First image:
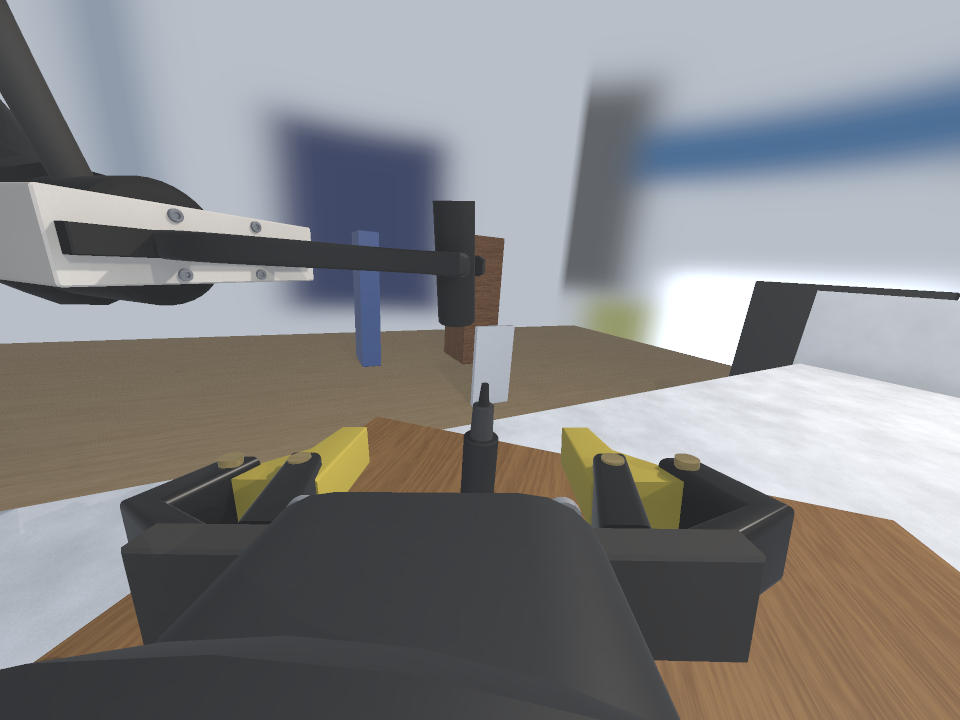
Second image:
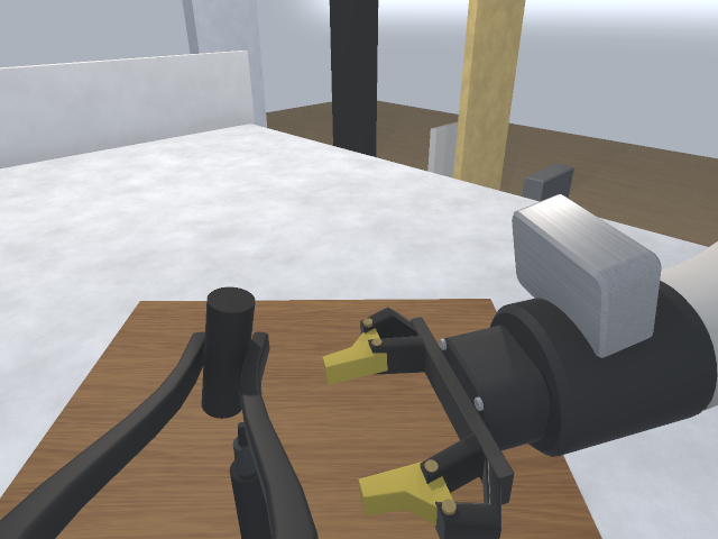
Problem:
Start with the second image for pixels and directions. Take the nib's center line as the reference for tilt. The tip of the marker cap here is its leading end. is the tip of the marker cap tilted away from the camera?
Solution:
yes
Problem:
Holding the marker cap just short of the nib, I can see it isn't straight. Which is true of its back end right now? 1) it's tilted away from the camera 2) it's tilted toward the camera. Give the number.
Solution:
2
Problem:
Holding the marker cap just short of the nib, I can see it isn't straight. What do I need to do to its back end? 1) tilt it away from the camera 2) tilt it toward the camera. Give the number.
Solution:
1
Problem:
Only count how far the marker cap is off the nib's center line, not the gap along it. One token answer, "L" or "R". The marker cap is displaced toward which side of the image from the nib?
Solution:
L
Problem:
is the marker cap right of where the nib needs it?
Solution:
no
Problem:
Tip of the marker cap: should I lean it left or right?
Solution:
Right.
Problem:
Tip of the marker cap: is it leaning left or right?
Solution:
Left.
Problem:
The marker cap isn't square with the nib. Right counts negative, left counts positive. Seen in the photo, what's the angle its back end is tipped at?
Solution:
-10°
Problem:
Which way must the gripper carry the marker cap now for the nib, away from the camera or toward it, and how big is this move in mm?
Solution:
Away from the camera, 12.4 mm.
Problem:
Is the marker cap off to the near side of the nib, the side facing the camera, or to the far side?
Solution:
near
